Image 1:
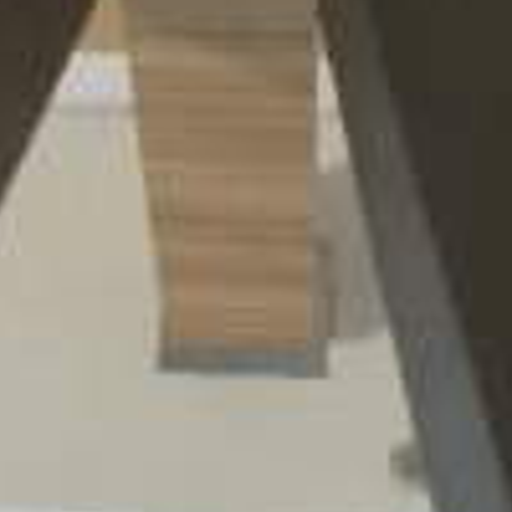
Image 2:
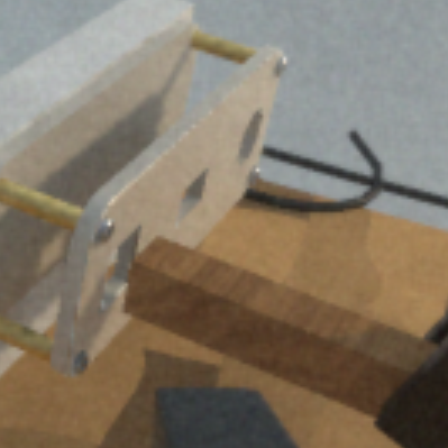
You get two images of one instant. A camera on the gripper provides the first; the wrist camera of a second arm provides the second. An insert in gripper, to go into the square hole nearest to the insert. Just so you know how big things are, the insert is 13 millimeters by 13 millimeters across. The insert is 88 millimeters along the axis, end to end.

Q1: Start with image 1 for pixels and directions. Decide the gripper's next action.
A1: It's lined up and straight, so push it straight in.
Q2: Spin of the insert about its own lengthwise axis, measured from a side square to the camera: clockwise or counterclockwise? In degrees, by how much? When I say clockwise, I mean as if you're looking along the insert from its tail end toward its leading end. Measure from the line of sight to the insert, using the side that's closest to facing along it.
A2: Clockwise, 5 degrees
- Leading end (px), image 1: (242, 286)
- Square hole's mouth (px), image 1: (247, 300)
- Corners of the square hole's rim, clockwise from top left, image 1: (173, 231), (328, 235), (326, 371), (163, 367)
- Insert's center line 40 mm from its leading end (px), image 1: (228, 39)
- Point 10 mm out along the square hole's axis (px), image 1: (244, 251)
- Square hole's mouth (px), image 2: (120, 269)
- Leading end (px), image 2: (139, 273)
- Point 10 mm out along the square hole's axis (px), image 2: (162, 286)
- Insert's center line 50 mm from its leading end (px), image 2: (365, 364)
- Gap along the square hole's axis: 4 mm
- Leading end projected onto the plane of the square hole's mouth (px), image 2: (121, 266)
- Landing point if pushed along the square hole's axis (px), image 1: (244, 306)
